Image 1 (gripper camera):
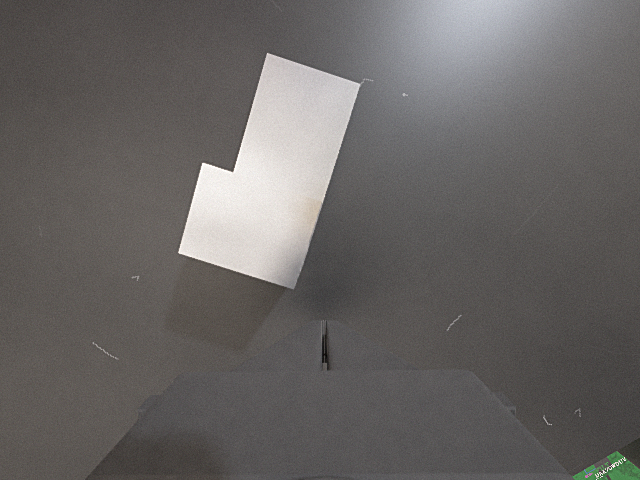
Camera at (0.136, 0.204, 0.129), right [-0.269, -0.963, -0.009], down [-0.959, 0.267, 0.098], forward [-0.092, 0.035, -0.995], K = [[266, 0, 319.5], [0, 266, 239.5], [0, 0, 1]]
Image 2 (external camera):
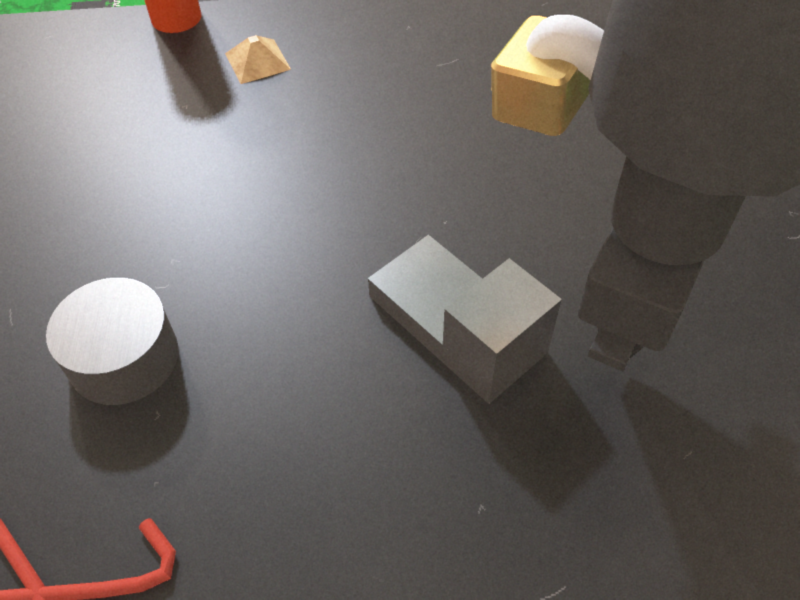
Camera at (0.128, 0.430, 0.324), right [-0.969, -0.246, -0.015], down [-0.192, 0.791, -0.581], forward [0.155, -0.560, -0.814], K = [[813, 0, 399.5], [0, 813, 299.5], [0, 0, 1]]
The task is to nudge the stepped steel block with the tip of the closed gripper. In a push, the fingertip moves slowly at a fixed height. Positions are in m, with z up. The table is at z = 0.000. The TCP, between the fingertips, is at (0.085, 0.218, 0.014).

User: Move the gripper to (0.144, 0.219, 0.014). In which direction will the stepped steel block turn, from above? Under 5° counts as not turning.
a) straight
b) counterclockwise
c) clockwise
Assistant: a

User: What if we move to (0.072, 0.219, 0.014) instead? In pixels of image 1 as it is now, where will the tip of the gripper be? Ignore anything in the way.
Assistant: (328, 359)

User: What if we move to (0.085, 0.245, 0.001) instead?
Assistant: (272, 335)
